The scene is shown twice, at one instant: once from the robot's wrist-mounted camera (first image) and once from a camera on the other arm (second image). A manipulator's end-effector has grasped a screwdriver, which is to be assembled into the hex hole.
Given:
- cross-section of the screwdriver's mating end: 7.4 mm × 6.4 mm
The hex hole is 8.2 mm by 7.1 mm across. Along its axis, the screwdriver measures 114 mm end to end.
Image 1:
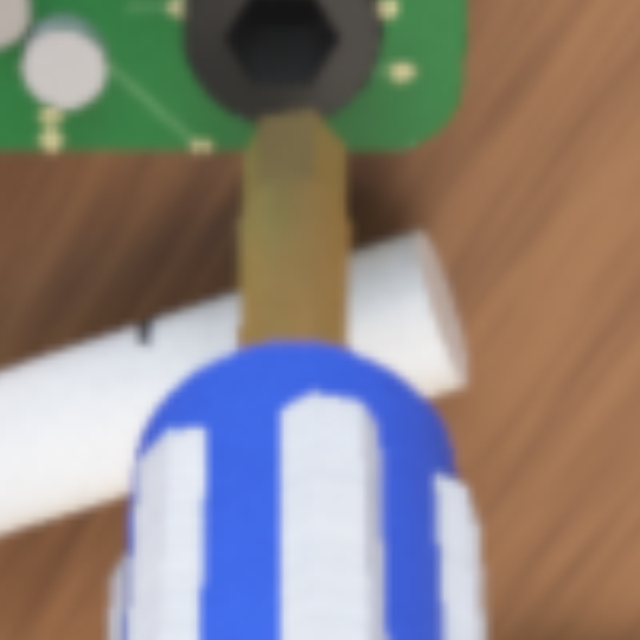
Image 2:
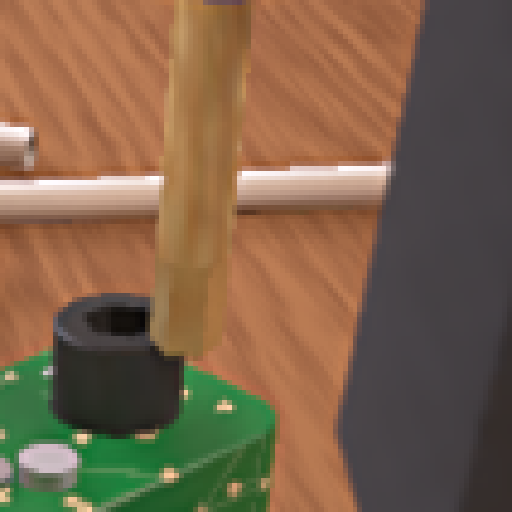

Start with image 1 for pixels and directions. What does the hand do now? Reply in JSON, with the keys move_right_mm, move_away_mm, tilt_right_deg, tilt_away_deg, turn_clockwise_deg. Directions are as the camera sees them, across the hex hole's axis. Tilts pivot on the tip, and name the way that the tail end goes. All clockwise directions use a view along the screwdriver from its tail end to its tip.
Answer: {"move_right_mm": -0.9, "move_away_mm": -8.4, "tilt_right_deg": 0, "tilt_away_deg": 0, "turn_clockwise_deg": 10}
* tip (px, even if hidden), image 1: (294, 150)
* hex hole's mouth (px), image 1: (282, 38)
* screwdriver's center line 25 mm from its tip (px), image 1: (294, 346)
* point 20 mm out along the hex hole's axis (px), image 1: (279, 189)
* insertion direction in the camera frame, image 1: [0.00, -0.73, 0.69]
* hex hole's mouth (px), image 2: (120, 320)
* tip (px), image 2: (185, 344)
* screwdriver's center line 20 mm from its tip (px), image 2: (201, 154)
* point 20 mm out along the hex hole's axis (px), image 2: (132, 133)
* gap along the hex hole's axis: 0.2 mm
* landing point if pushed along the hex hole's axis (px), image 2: (185, 346)
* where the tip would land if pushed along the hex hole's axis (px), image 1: (294, 149)
